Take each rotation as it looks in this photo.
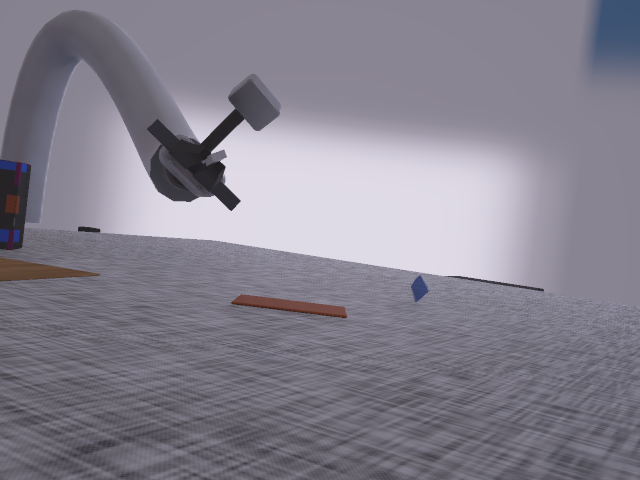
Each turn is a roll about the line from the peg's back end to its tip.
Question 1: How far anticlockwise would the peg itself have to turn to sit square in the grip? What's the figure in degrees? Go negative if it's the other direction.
+25
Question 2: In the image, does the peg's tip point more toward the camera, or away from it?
Toward
